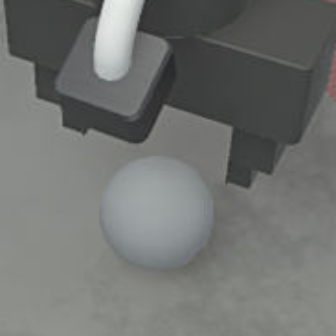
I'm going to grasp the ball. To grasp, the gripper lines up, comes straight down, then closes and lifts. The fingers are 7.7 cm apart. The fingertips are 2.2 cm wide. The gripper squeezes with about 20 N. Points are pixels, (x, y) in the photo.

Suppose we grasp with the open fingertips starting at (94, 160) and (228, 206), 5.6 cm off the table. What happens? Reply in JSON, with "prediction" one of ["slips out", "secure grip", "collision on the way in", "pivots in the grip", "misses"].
{"prediction": "slips out"}
